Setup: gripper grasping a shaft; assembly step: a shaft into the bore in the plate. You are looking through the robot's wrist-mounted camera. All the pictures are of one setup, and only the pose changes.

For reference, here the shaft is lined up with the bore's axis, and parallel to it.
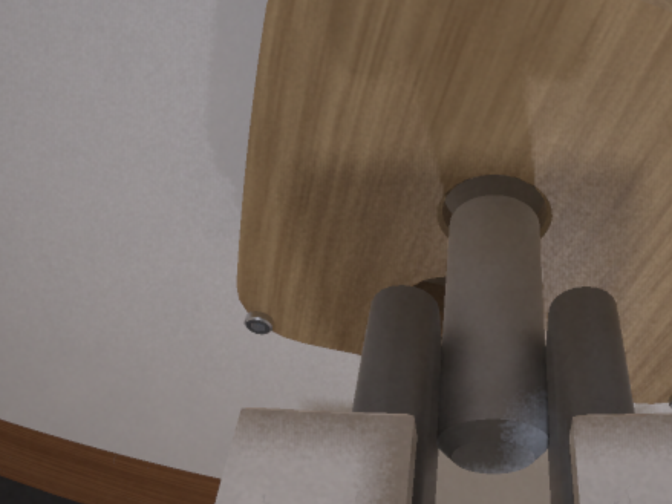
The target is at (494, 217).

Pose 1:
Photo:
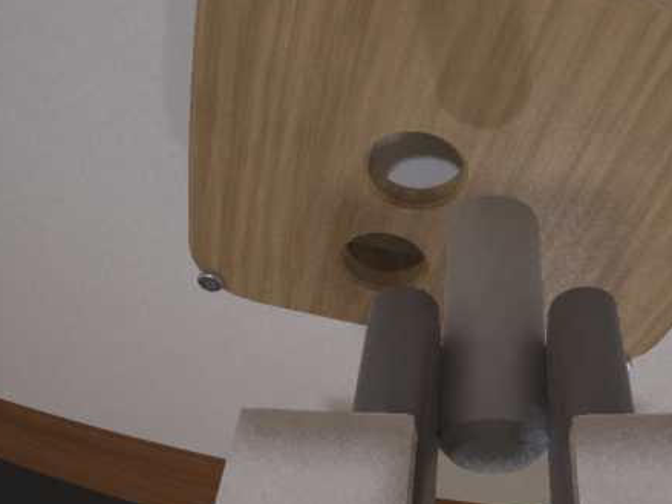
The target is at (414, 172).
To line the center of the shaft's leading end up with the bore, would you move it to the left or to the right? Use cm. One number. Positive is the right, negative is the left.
-1.43

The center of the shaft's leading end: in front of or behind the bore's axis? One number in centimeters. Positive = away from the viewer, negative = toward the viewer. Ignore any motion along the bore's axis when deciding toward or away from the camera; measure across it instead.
-0.16

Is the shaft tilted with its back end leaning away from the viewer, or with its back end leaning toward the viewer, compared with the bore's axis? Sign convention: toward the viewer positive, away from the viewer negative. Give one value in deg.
0
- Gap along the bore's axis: 1.16 cm

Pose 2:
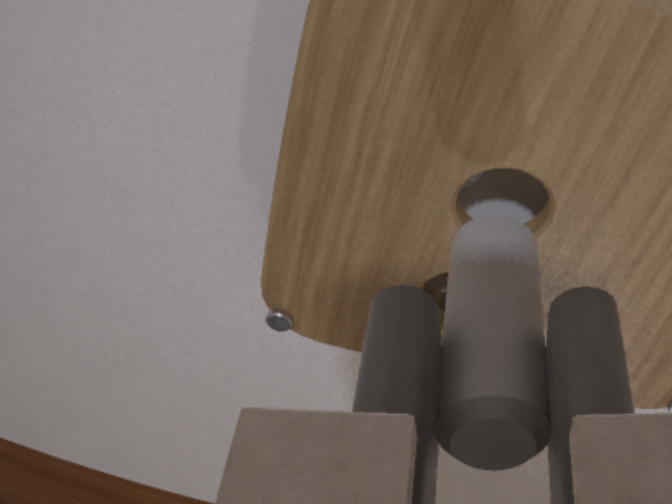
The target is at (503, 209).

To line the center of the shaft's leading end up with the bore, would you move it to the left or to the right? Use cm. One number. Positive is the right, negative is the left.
+0.16

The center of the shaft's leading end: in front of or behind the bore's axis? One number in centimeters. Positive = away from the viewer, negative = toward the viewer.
-0.10

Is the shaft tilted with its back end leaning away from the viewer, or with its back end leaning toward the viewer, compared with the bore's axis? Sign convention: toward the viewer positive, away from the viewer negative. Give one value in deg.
+6
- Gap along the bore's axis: 1.06 cm

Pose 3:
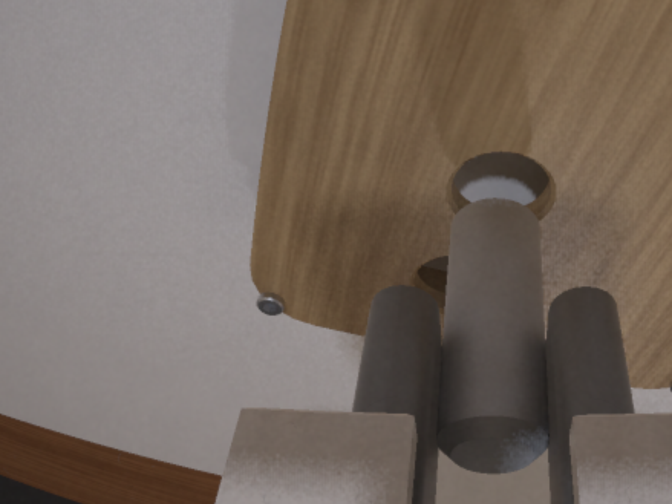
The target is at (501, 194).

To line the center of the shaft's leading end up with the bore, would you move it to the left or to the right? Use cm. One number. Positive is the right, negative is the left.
+0.10

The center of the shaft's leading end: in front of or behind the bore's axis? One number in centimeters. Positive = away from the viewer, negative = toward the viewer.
0.00

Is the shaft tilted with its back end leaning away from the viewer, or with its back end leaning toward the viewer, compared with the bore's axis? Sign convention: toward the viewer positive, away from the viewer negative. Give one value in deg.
0
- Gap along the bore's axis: 0.70 cm

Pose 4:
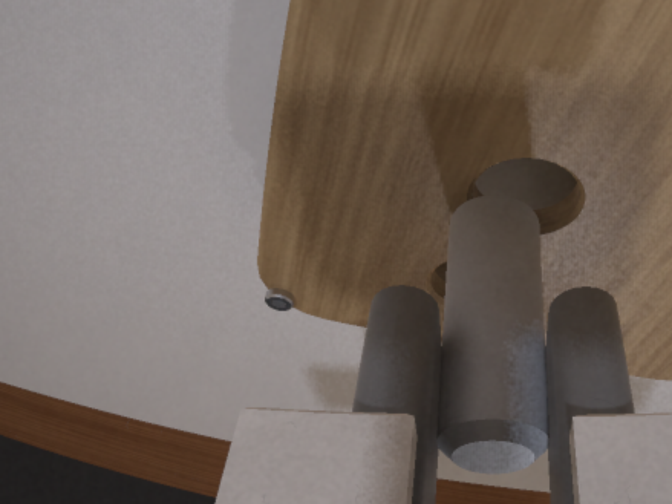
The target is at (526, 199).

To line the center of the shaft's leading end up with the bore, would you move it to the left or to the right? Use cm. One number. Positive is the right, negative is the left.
+0.52

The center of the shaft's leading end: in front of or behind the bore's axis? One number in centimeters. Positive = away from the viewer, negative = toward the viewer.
+0.42

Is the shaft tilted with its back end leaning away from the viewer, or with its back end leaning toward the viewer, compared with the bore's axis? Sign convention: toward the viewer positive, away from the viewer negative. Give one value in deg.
+4
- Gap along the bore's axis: 0.06 cm

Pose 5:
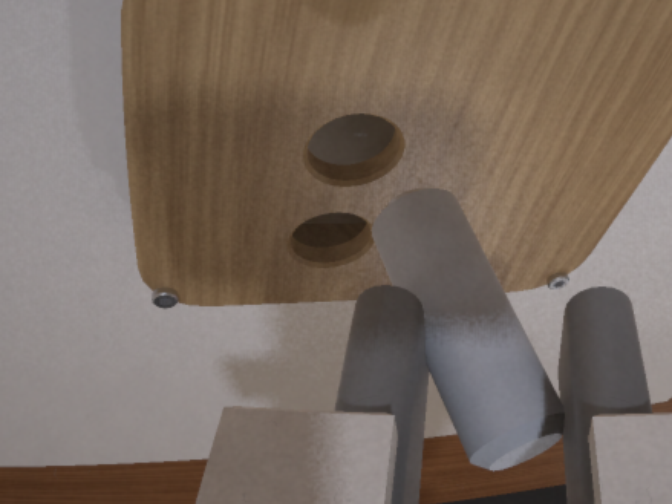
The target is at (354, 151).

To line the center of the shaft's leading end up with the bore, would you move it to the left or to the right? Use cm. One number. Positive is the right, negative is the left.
-0.73

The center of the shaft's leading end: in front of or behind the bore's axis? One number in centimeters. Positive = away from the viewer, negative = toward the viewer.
-0.59

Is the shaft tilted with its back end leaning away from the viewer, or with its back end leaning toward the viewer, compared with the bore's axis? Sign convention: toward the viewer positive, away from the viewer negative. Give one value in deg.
-4
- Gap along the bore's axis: 2.12 cm

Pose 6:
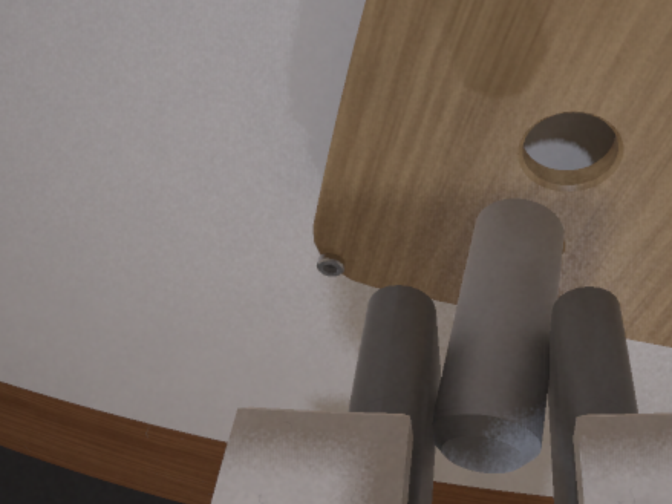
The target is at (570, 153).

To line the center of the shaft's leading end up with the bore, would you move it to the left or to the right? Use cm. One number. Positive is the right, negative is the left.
+0.95

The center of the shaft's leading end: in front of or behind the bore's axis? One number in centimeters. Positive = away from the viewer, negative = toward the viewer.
+0.14

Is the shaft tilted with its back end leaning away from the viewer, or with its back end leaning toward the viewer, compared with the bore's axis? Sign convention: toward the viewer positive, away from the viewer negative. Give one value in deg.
+3
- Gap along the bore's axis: 1.53 cm

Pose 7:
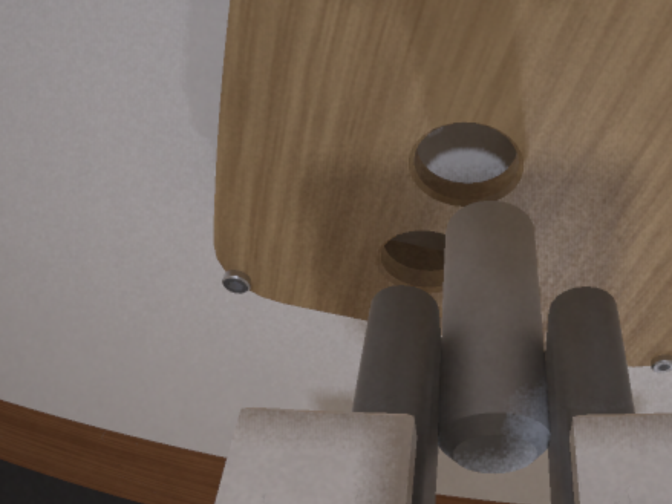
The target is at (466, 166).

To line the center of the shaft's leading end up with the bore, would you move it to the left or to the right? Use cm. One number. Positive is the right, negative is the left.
-0.43

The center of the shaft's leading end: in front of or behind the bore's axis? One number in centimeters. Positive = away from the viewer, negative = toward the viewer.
+0.74

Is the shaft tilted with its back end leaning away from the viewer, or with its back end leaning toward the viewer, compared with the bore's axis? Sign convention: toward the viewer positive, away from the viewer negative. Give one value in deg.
+5
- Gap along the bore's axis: 0.65 cm
